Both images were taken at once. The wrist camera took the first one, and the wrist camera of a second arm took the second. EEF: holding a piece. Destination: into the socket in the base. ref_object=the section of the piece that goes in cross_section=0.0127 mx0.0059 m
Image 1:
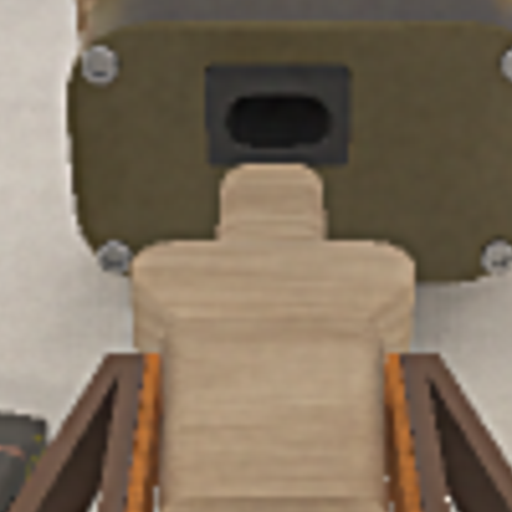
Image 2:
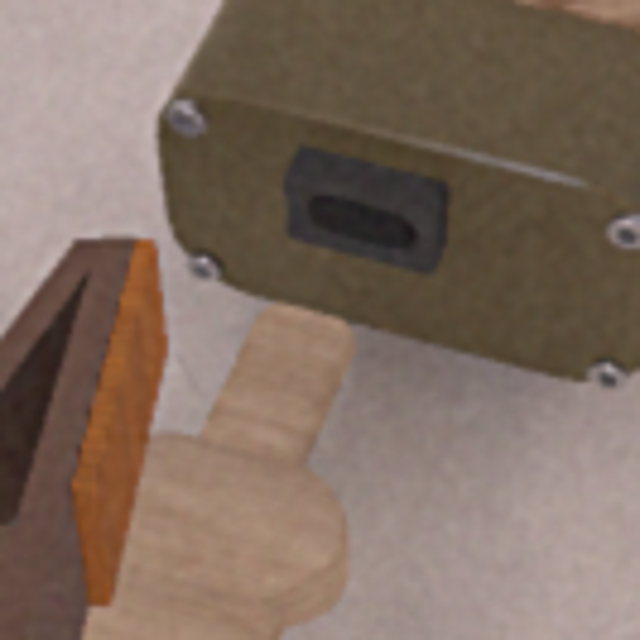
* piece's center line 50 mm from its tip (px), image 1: (272, 410)

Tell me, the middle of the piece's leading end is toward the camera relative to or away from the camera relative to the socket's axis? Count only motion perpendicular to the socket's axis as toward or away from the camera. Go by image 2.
away

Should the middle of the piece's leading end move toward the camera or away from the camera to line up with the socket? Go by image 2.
toward
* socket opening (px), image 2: (360, 225)

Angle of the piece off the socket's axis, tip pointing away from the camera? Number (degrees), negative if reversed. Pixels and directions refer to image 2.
0
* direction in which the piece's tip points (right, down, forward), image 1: [0.01, -0.58, 0.82]
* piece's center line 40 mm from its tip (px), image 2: (183, 600)
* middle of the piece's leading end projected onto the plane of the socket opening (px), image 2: (353, 230)

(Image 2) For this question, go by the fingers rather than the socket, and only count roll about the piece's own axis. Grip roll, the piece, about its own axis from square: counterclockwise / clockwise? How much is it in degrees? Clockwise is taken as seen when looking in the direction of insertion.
0°
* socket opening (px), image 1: (278, 123)
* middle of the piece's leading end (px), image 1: (271, 182)
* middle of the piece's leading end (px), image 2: (310, 323)
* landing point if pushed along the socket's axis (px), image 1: (271, 133)
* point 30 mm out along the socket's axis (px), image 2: (273, 414)

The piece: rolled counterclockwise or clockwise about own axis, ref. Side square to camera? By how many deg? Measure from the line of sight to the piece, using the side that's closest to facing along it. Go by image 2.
counterclockwise, 16°
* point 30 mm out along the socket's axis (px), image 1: (279, 226)
